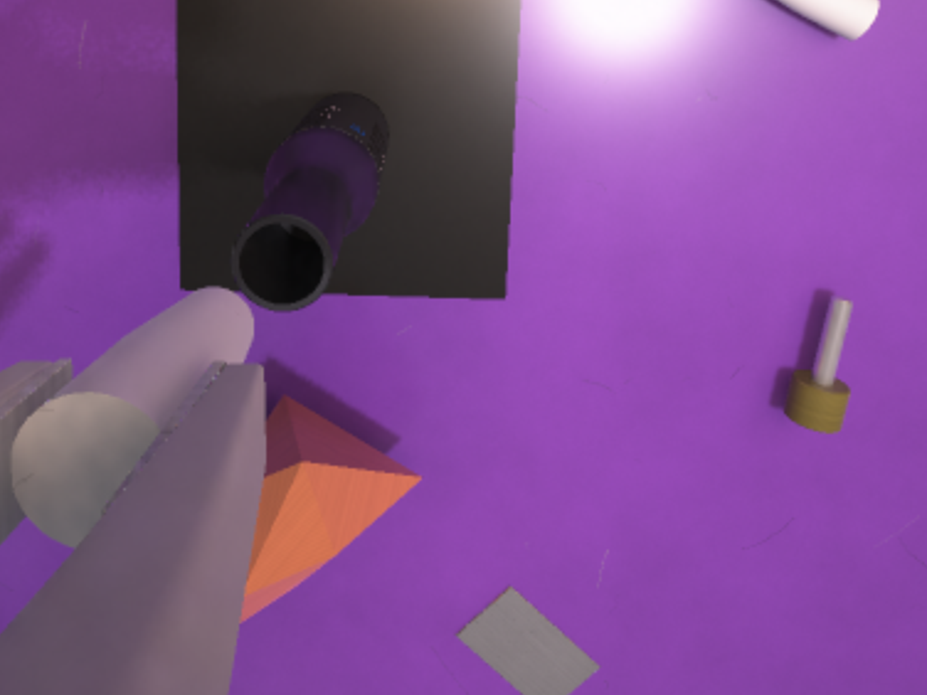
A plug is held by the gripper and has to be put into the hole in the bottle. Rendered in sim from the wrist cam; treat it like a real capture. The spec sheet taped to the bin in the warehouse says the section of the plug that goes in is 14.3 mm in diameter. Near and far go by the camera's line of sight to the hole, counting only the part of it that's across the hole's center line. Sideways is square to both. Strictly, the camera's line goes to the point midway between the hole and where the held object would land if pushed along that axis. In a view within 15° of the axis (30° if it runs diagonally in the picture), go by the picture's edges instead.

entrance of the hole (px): (281, 264)
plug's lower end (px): (214, 326)
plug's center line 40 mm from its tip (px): (93, 471)
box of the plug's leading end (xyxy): [175, 287, 254, 364]
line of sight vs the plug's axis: 24.1°
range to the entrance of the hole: 16.3 cm
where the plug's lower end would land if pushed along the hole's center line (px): (265, 242)

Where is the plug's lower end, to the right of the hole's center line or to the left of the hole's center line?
left

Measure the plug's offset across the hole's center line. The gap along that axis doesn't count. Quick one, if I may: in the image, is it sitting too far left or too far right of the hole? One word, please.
left

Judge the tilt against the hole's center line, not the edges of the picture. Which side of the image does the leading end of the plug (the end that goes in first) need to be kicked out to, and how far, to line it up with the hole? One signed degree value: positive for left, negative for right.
3.6°

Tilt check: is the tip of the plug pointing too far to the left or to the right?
right

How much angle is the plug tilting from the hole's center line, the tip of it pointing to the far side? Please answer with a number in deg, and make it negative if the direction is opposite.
1.5

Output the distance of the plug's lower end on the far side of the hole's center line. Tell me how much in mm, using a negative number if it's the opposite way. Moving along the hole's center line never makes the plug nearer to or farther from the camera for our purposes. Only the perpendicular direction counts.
-2.1

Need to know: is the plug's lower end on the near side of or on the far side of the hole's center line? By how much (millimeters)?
near side, 2.1 mm
